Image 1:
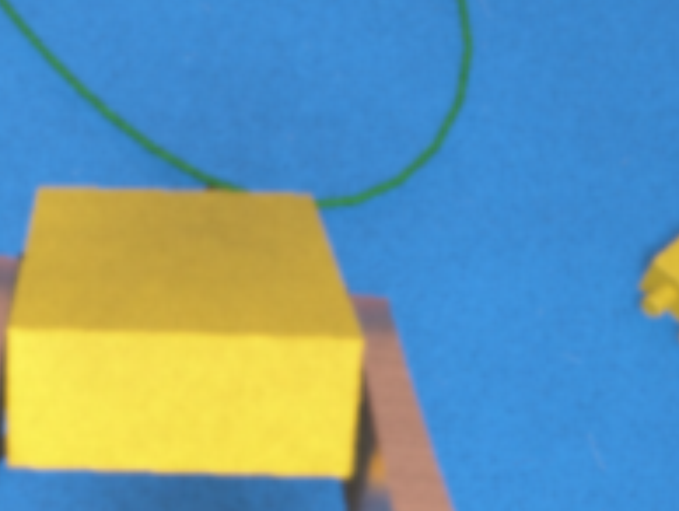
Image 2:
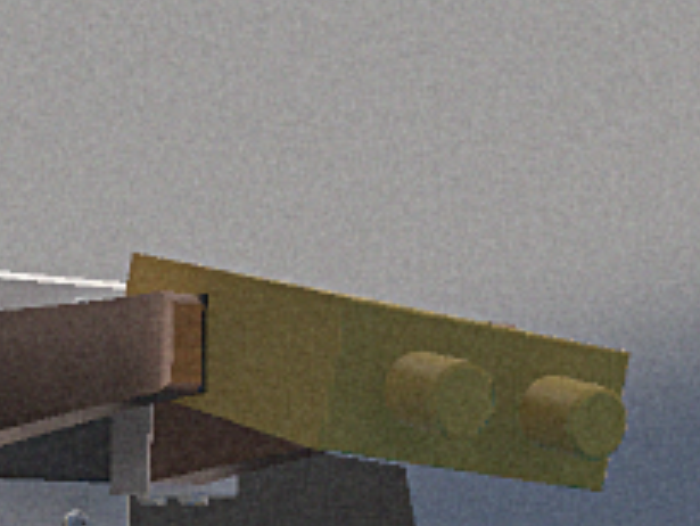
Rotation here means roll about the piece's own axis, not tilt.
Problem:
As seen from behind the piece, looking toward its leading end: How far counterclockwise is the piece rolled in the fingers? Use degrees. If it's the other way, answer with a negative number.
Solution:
5
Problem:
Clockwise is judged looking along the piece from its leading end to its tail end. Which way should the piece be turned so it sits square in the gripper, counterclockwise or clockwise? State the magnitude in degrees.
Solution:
5° counterclockwise
